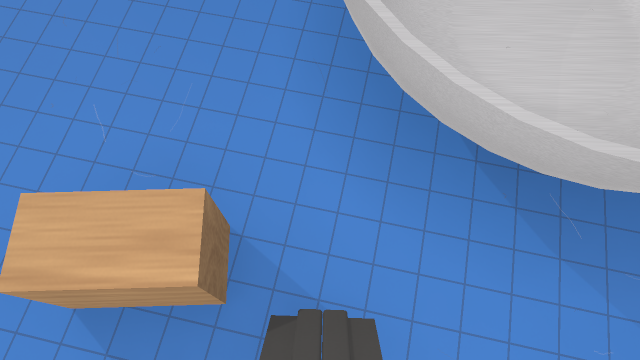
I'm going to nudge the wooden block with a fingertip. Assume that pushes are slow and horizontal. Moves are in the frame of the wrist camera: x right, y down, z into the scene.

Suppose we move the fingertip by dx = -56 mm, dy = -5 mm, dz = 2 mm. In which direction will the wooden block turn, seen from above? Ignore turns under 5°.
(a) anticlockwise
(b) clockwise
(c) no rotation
c
